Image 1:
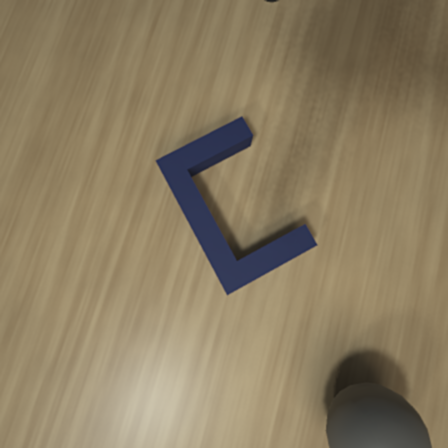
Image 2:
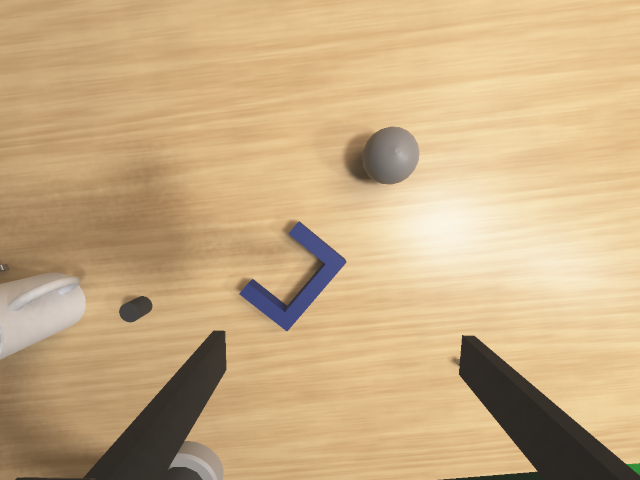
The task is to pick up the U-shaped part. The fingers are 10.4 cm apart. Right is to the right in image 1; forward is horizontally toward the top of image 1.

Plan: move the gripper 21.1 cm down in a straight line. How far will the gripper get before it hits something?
About 19.3 cm
